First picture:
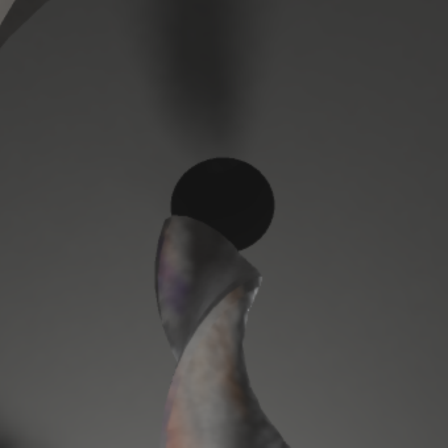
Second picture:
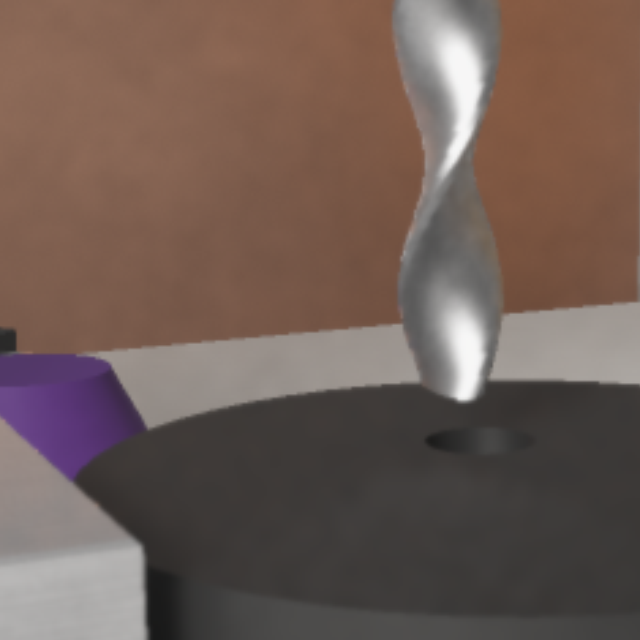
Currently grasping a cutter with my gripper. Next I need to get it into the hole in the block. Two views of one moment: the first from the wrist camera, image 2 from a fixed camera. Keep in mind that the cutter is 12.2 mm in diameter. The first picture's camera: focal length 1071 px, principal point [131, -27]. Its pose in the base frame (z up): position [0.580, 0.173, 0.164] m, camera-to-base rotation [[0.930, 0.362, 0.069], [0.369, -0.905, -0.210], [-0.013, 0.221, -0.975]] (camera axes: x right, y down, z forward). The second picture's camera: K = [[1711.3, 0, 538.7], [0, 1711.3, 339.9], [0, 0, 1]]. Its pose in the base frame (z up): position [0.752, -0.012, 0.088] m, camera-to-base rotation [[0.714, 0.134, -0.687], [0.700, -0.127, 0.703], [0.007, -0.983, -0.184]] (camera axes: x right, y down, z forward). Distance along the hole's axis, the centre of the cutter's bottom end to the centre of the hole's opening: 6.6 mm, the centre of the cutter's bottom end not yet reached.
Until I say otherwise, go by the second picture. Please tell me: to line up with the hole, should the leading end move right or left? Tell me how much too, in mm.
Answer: right, 3.3 mm
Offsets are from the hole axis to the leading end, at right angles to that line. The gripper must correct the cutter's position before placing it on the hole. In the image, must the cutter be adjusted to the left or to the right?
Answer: To the right
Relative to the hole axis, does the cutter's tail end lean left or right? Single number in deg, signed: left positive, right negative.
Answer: 0
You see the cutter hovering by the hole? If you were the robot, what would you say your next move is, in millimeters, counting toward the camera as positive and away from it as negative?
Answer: -1.0 mm
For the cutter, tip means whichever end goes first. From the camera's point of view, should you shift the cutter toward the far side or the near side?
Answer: The far side
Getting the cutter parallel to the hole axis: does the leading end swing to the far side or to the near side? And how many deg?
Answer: near side, 2°
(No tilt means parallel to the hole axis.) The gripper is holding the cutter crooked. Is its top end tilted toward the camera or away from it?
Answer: toward
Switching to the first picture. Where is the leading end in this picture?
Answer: [204, 248]
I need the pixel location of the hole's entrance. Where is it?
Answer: [222, 206]
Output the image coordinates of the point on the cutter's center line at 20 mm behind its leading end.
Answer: [216, 347]
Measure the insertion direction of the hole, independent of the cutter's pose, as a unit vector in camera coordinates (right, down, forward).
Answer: [0.01, -0.22, 0.98]
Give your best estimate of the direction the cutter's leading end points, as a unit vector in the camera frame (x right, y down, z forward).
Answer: [0.01, -0.25, 0.97]
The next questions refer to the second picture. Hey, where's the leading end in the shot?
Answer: [451, 387]
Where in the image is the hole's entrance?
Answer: [480, 440]
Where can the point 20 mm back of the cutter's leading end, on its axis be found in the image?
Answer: [449, 216]
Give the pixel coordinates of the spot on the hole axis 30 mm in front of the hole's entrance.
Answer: [480, 184]
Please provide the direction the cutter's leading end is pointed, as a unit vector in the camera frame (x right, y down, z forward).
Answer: [0.00, 0.98, 0.22]
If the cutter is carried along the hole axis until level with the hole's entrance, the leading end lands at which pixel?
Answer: [451, 442]
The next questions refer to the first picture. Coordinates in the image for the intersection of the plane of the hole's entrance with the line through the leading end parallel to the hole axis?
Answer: [201, 223]
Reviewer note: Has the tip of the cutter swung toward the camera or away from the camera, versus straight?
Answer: The tip has swung 2° toward the camera.
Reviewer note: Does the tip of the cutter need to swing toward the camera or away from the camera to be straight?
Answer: The tip needs to swing 2° away from the camera.
